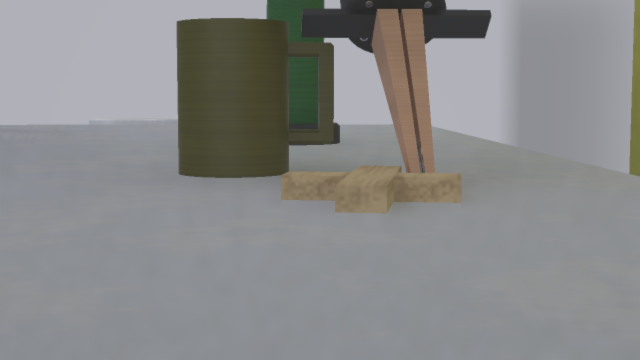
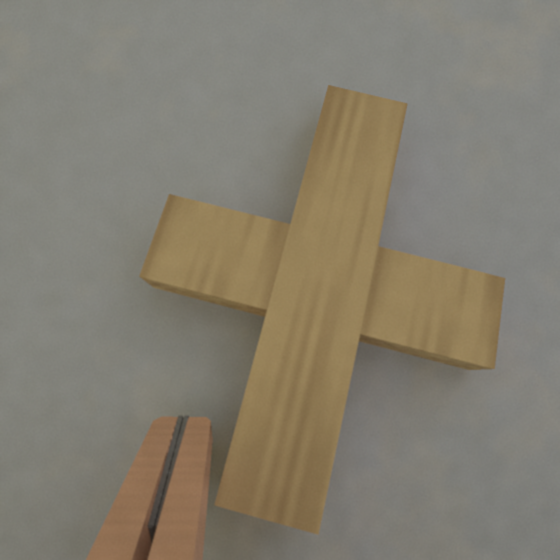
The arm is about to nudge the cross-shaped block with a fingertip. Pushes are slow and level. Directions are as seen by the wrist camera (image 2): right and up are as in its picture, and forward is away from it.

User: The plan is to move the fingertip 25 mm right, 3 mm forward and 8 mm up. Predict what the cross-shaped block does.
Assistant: It slides, and turns counterclockwise by about 20° (seen from above).

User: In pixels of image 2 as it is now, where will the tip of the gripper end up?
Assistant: [293, 384]

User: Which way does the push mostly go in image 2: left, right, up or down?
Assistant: right
